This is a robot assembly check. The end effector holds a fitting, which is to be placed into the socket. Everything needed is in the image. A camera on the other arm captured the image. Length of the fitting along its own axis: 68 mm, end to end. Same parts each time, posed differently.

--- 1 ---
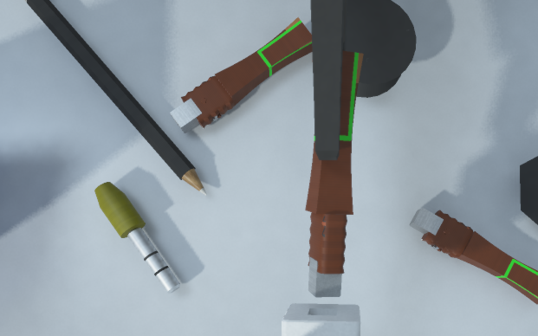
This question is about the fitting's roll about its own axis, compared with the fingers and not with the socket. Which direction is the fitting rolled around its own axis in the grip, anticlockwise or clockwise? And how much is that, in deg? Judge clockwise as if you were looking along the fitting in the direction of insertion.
anticlockwise, 21°
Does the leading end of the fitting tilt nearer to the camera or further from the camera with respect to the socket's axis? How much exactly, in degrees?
further, 2°

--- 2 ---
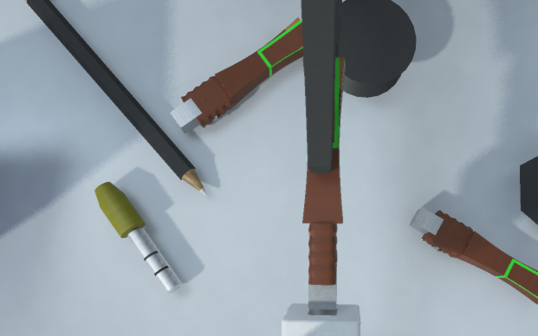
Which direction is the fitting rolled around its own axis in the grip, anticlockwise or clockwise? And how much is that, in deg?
0°
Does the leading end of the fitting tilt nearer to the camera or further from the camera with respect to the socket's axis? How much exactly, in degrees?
0°

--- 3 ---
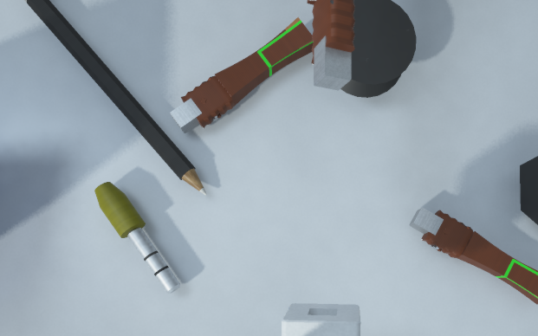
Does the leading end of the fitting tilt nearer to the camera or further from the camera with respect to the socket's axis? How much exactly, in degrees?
nearer, 11°

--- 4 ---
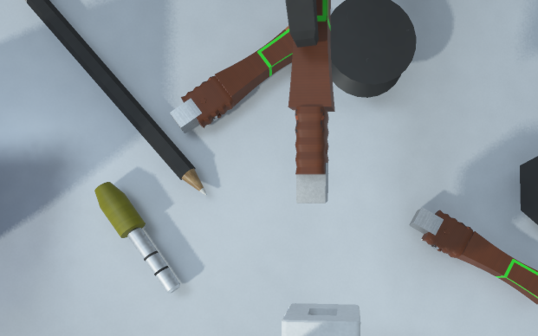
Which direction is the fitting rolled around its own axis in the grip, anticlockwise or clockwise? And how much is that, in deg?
0°
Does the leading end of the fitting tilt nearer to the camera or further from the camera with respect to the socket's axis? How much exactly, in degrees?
further, 3°

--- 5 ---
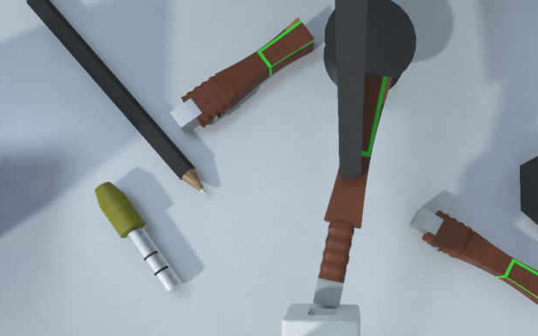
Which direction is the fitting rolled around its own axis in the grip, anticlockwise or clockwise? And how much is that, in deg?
clockwise, 1°
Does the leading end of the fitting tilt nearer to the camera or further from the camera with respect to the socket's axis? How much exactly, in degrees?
nearer, 6°

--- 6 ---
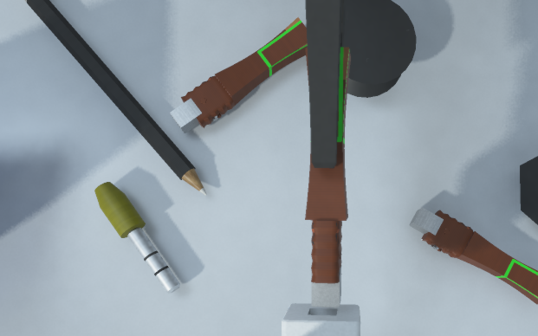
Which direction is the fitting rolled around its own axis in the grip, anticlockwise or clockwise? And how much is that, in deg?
clockwise, 2°
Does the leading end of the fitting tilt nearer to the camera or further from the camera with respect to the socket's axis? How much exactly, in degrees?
further, 2°

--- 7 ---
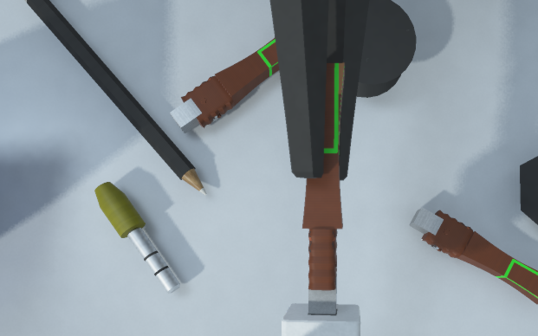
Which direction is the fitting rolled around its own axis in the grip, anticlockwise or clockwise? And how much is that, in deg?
anticlockwise, 19°
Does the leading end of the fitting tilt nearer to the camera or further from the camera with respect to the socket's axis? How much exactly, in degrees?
0°

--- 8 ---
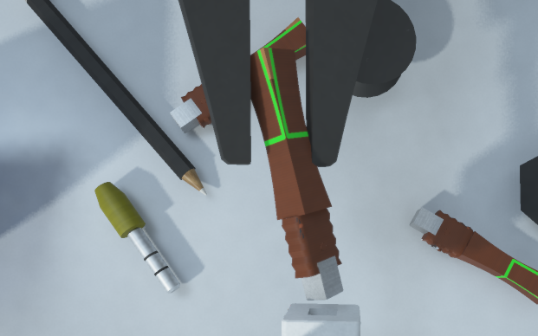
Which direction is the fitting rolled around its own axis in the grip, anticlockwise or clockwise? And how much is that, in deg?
anticlockwise, 30°
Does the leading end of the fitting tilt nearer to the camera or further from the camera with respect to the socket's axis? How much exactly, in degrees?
further, 1°
